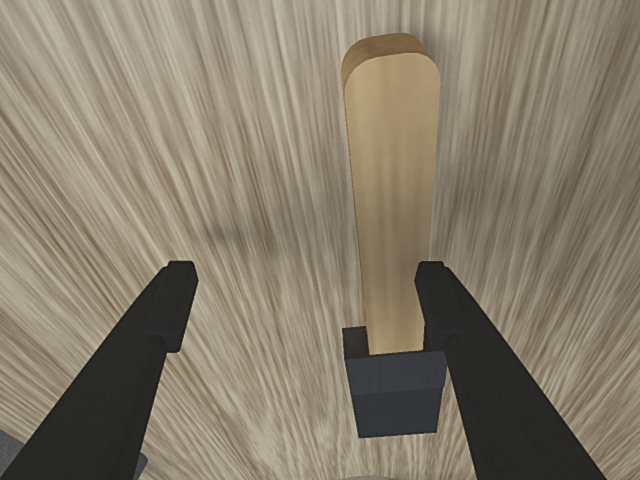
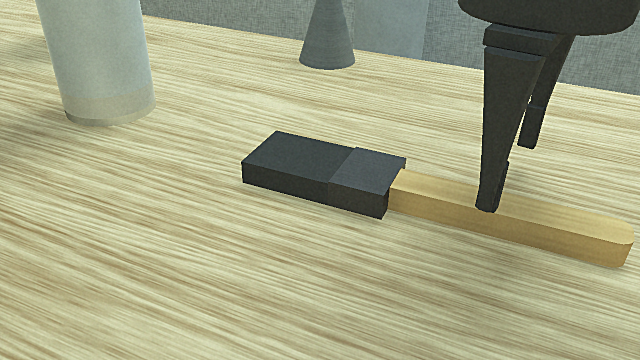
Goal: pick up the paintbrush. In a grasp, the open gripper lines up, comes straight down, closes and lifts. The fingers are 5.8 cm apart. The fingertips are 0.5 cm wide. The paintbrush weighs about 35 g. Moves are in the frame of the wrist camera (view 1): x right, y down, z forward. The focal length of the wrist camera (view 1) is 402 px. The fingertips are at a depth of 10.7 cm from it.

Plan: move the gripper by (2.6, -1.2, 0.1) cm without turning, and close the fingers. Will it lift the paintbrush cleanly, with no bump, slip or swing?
Yes.
